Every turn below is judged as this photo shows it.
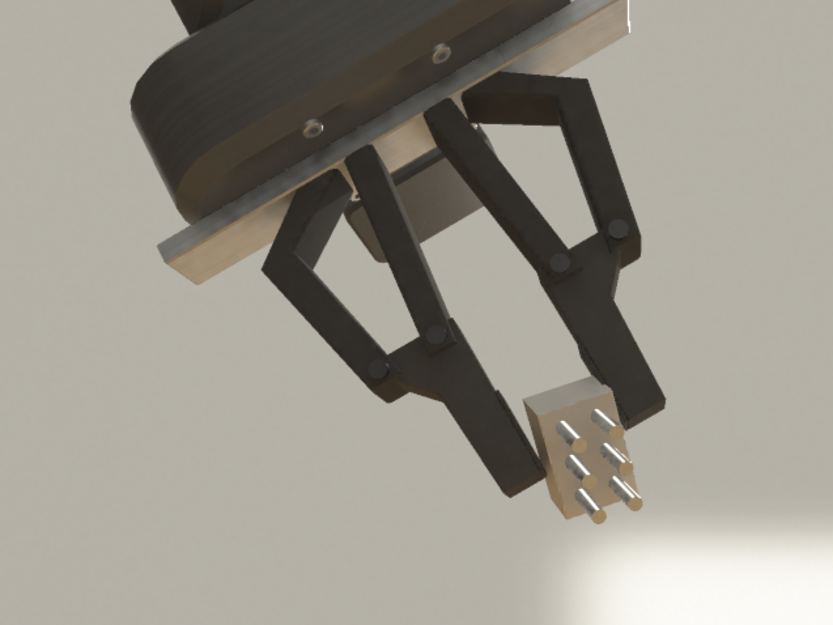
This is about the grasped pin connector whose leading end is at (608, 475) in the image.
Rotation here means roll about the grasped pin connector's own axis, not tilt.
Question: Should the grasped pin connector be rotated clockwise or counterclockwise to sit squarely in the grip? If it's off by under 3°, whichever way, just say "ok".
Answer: Counterclockwise
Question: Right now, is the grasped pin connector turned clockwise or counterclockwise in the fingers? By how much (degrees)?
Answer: Clockwise, 14°
